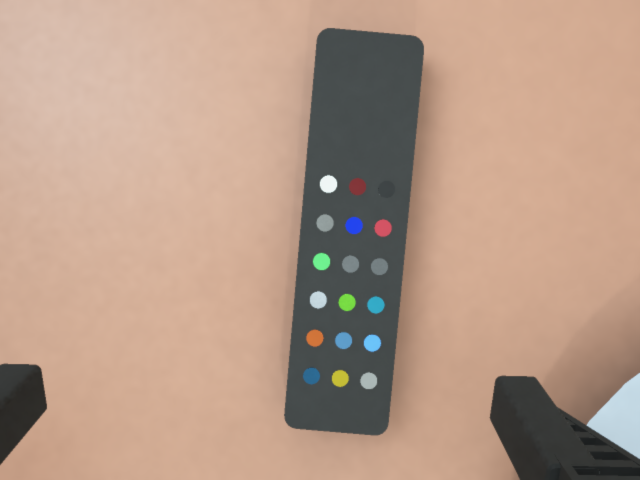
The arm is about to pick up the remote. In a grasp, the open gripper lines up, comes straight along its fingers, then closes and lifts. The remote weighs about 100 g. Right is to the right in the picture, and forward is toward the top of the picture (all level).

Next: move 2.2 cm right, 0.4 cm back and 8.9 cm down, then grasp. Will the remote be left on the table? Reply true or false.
true
